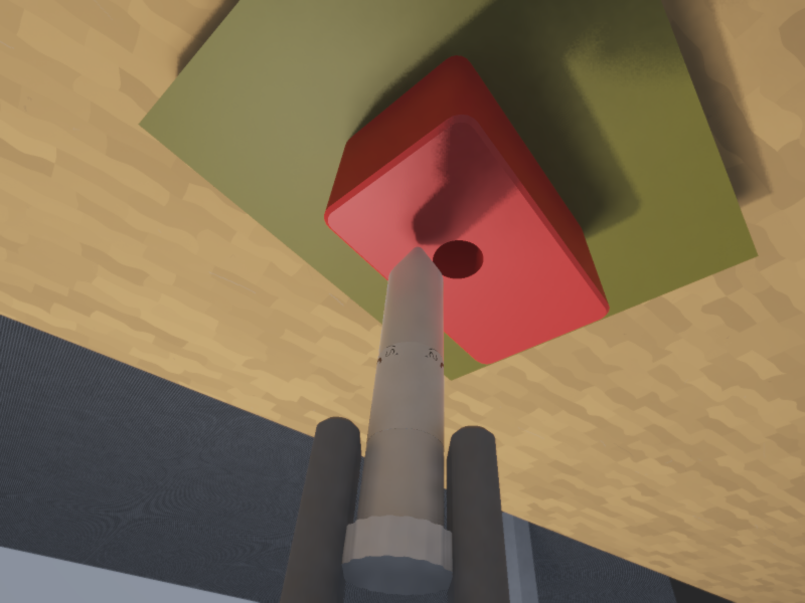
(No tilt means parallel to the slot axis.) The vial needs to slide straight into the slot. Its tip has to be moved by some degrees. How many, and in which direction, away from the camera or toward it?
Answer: 3 degrees, toward the camera.
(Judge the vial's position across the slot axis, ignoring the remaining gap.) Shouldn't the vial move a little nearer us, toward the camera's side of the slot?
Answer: No
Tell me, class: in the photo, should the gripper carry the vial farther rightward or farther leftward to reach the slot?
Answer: It should carry it farther rightward.
